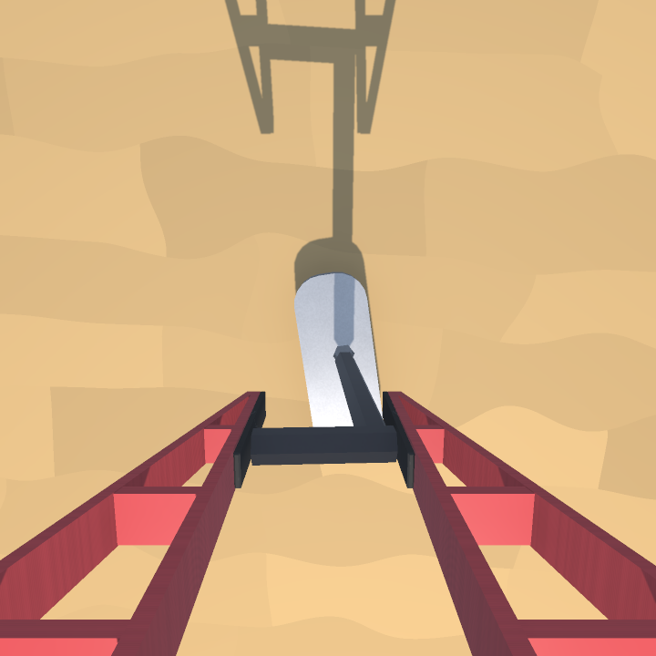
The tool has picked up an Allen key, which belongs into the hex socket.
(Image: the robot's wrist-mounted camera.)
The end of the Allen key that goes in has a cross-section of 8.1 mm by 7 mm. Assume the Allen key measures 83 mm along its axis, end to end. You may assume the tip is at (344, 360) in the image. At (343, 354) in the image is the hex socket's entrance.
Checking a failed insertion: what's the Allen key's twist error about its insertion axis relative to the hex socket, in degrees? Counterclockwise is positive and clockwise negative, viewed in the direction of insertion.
-8°
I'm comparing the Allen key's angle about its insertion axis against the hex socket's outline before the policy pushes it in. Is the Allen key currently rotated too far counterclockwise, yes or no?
No.
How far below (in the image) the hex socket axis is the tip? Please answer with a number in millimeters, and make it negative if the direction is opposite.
0.9
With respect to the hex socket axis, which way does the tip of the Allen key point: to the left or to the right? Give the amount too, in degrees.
Left, 3 degrees
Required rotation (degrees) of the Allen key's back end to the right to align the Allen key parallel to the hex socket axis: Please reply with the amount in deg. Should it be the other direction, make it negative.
-3
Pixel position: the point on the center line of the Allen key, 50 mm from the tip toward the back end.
(360, 401)
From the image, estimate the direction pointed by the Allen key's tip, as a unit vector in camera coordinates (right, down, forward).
[-0.05, -0.16, 0.99]
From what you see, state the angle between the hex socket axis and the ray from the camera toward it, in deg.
14 degrees
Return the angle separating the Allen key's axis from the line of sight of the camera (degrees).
15 degrees
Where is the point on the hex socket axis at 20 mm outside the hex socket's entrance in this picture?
(346, 367)
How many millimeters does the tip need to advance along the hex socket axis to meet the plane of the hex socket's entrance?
Hard to tell from nearly end-on: probably 0 to 19 mm. A look from the side would help.
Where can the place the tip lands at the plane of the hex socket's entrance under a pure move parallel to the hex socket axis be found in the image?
(344, 356)
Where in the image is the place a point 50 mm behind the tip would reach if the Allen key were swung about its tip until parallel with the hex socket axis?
(352, 402)
